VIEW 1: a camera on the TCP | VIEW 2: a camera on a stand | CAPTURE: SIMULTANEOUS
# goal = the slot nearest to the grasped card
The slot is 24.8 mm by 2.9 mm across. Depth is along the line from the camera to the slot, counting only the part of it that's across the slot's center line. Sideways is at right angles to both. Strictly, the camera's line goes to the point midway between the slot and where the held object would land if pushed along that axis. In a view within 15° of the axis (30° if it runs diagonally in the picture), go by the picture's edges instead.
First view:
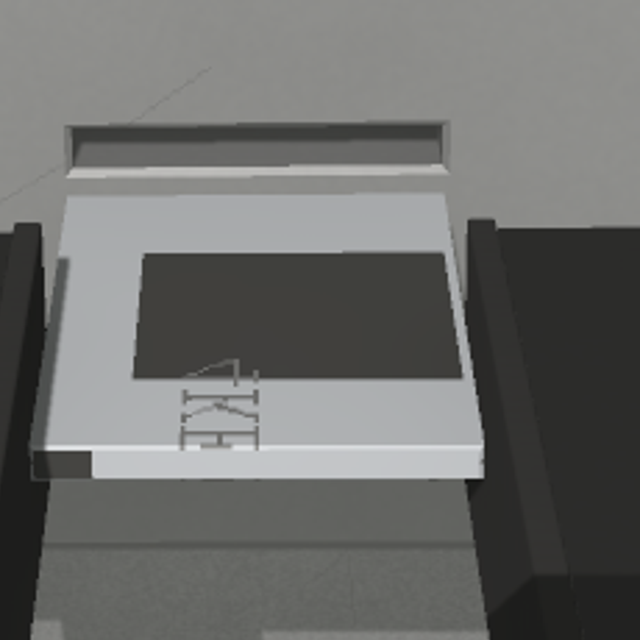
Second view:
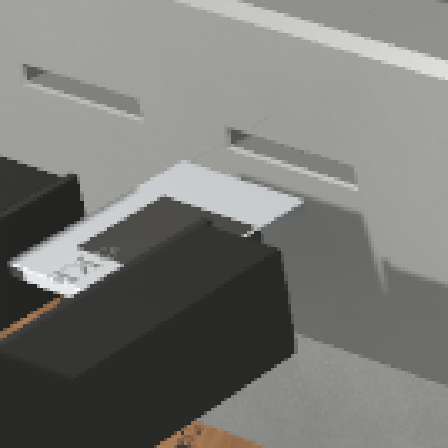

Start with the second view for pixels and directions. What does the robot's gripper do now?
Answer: It's lined up and straight, so slide it straight in.
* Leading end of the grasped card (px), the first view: (255, 208)
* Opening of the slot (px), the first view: (256, 149)
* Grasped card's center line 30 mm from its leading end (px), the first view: (255, 445)
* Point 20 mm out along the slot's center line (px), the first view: (257, 283)
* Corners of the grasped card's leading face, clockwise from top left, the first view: (67, 195), (443, 192), (443, 221), (68, 224)
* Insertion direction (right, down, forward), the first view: [0.06, -0.38, 0.92]
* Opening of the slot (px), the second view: (289, 157)
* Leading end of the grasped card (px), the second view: (245, 186)
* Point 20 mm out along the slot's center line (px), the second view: (185, 220)
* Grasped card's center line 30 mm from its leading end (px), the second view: (80, 284)
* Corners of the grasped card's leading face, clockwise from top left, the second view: (183, 160), (306, 199), (308, 213), (186, 172)
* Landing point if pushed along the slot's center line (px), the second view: (289, 159)
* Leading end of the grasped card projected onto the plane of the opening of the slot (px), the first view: (254, 154)

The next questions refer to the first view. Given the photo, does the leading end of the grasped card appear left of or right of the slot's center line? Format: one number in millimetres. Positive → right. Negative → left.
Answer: -0.1
